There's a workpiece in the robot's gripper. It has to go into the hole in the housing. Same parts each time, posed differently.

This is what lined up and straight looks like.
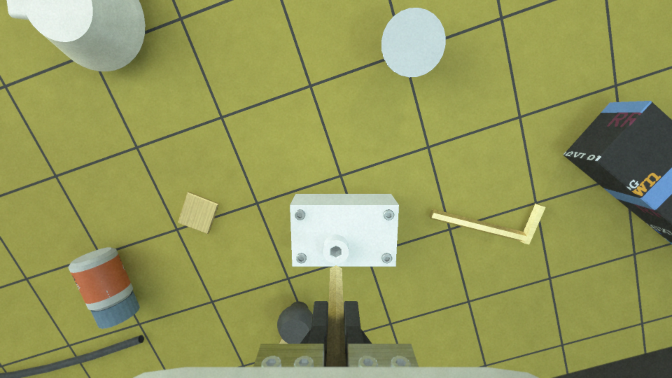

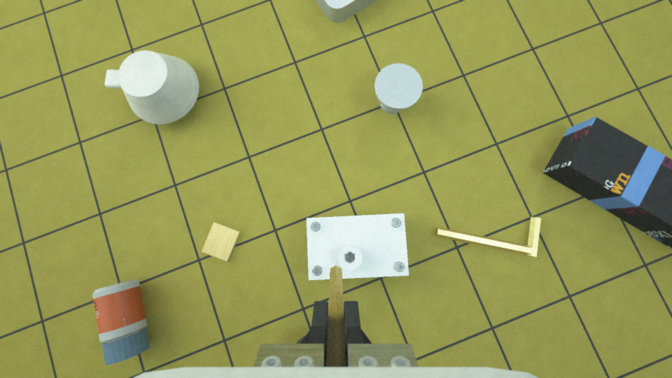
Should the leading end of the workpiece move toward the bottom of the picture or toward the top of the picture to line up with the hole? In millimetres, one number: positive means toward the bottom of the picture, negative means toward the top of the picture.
-3.6
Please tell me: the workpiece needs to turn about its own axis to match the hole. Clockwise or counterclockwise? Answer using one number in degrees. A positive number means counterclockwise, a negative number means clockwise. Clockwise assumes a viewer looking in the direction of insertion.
3
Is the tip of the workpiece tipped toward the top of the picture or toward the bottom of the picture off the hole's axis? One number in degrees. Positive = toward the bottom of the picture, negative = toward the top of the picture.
-22
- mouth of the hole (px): [350, 257]
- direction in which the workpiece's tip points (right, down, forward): [0.00, -0.24, 0.97]
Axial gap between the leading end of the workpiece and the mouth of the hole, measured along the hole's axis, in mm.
Unclear from nearly end-on: about 20 to 39 mm. A look from the side would settle it.

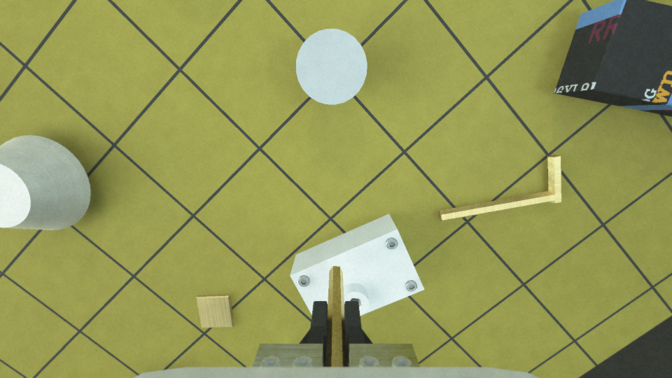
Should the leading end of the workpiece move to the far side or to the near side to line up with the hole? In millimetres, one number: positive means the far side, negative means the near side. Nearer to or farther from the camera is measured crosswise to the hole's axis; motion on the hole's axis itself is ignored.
19.9
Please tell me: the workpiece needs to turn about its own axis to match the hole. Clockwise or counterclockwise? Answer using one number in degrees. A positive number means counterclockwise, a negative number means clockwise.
1
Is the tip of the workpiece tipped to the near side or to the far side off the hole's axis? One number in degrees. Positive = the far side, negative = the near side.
0
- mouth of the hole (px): [355, 304]
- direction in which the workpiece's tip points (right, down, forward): [0.00, -0.24, 0.97]
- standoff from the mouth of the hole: 2.0 mm

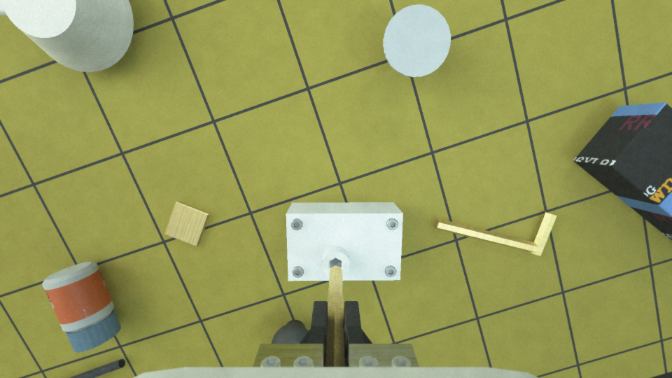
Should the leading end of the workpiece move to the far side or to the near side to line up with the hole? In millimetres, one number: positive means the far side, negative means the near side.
0.1
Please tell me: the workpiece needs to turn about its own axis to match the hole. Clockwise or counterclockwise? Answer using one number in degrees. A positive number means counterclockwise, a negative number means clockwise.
-9
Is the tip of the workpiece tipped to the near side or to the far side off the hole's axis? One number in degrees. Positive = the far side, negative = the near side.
-3
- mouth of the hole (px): [335, 264]
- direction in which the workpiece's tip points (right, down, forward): [0.00, -0.24, 0.97]
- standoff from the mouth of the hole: 7.2 mm

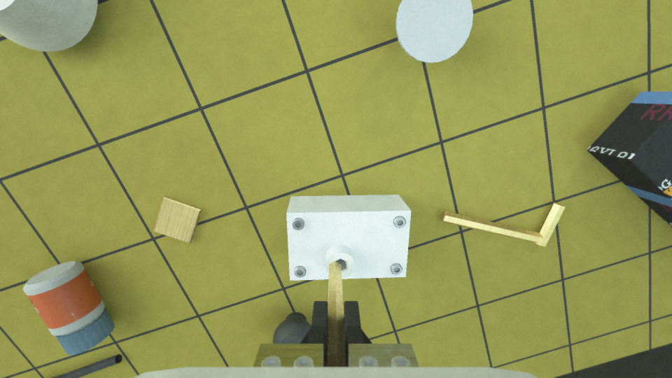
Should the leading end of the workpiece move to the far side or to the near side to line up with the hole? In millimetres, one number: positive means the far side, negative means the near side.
-0.1
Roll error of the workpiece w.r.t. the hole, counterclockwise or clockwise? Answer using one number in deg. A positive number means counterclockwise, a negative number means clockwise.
-4
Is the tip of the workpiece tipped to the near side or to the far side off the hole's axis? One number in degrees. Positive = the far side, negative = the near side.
0
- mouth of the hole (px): [340, 265]
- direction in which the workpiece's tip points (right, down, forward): [-0.01, -0.30, 0.95]
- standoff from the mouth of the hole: 0.3 mm

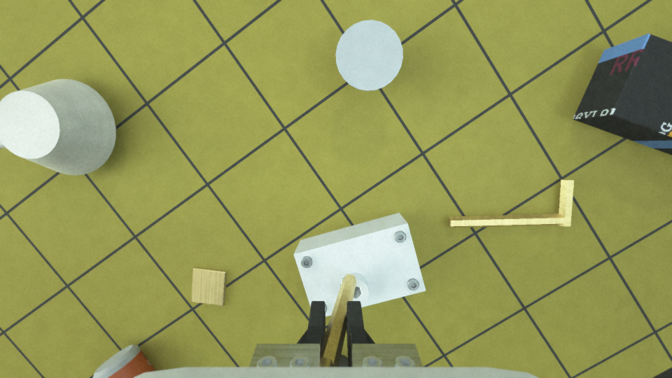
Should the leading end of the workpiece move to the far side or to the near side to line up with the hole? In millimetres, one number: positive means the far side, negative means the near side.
8.0
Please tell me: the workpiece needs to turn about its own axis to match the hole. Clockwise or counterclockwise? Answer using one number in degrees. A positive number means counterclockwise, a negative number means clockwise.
-1
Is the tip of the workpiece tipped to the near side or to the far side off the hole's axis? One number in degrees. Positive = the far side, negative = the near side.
2
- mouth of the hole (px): [354, 292]
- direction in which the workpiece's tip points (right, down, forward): [0.16, -0.12, 0.98]
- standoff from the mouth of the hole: 2.6 mm
